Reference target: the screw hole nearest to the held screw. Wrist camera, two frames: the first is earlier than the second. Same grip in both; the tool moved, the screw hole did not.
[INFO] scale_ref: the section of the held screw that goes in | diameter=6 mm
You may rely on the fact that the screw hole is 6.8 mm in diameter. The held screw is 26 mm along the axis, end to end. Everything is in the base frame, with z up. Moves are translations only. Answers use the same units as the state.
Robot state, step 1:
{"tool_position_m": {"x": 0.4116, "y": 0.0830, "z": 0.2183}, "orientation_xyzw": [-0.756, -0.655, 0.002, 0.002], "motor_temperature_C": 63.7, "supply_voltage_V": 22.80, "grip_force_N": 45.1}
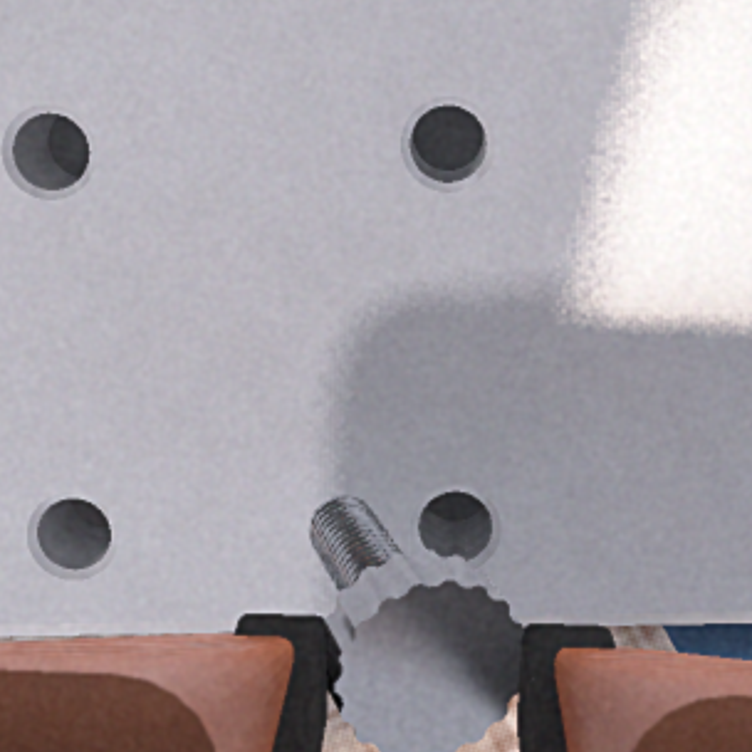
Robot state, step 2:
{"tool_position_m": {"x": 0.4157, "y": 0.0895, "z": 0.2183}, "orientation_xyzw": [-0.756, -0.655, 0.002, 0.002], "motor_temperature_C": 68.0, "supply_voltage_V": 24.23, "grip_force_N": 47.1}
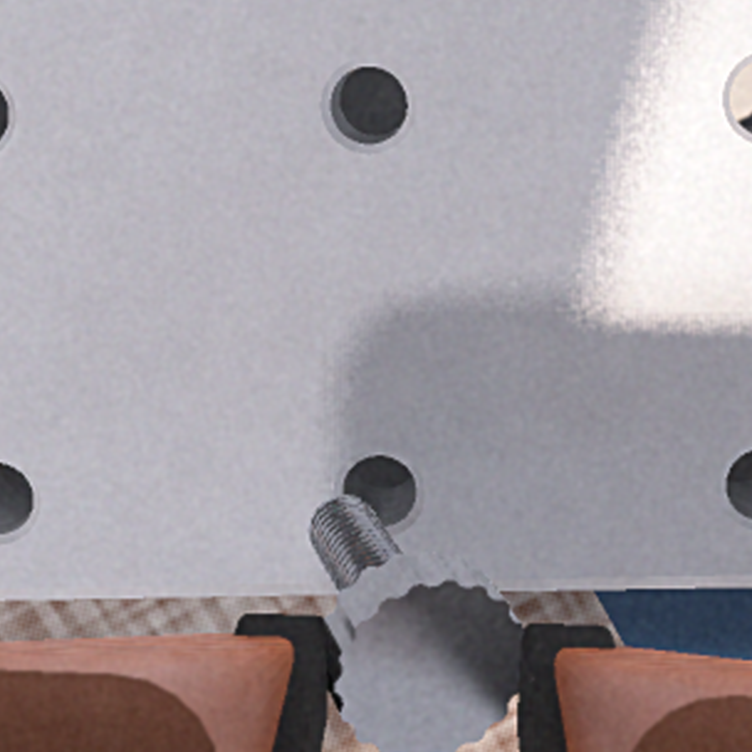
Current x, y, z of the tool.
{"x": 0.4157, "y": 0.0895, "z": 0.2183}

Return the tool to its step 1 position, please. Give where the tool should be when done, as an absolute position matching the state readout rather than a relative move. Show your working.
Now at {"x": 0.4157, "y": 0.0895, "z": 0.2183}
Move by {"x": -0.0041, "y": -0.0065, "z": 0.0000}
x: 0.4157 - 0.0041 = 0.4116
y: 0.0895 - 0.0065 = 0.0830
z: 0.2183 + 0.0000 = 0.2183
Answer: {"x": 0.4116, "y": 0.0830, "z": 0.2183}

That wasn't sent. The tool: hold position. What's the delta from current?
{"x": 0.0000, "y": 0.0000, "z": 0.0000}
